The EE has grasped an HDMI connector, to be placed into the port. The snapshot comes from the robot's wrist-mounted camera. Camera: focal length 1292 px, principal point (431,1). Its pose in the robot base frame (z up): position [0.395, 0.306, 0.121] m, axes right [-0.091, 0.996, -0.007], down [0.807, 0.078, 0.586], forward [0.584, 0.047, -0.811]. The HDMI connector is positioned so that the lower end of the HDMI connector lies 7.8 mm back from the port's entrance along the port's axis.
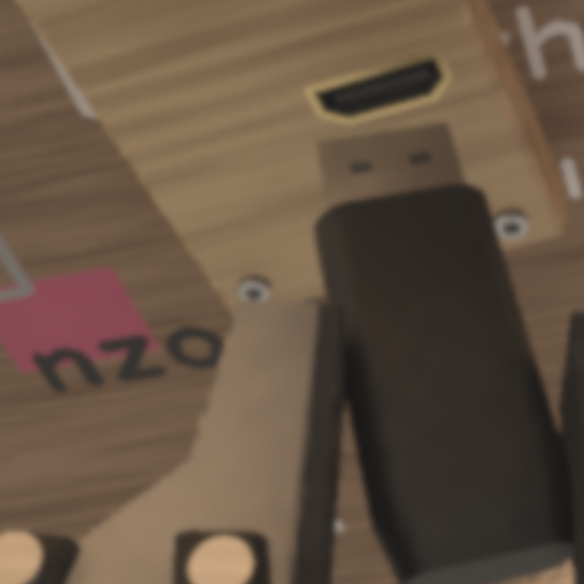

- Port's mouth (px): (381,90)
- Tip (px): (382,142)
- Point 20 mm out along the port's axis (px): (373,221)
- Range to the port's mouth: 14.4 cm
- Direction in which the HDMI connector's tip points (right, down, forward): [-0.22, -0.72, 0.65]
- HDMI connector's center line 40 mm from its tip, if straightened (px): (363,475)
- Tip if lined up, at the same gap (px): (378,137)
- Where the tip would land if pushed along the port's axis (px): (384,95)
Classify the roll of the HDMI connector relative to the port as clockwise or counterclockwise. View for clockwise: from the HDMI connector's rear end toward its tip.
Clockwise
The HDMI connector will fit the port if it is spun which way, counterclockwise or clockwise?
counterclockwise
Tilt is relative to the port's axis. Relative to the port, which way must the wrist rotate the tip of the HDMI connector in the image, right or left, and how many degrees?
Right, 14 degrees
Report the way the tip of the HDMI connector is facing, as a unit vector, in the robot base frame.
[-0.18, -0.25, -0.95]
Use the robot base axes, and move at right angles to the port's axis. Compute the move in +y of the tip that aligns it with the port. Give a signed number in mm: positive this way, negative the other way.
-0.4
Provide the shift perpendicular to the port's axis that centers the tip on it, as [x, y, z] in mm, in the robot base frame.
[-0.7, -0.4, 0.0]
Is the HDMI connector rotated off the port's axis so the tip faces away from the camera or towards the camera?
Towards
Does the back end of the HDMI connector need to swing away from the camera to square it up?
No
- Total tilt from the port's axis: 18°
